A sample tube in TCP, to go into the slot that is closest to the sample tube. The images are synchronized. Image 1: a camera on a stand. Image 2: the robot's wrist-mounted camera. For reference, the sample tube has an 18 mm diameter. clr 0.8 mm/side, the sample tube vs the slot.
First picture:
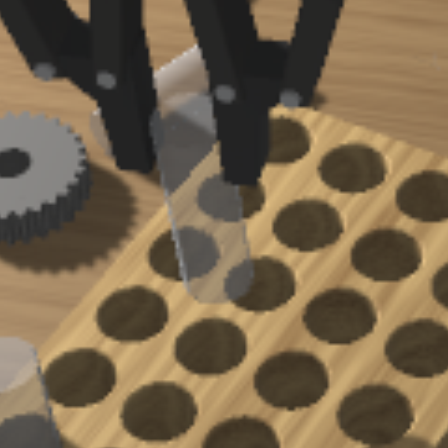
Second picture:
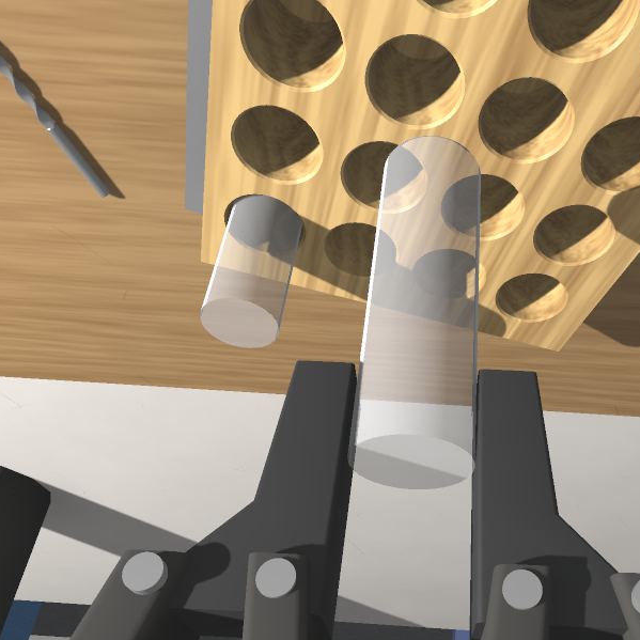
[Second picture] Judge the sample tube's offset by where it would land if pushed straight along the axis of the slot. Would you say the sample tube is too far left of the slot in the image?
No
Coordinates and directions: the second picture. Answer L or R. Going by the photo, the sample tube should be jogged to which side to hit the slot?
L
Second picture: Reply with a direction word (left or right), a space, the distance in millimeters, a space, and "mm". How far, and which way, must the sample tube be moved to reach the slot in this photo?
left 4.9 mm
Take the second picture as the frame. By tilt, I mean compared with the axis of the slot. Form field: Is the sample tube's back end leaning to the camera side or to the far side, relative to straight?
The back end leans 2.6° to the far side.
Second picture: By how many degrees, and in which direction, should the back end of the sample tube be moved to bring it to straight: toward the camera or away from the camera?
2.6°, toward the camera
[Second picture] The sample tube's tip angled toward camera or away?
toward
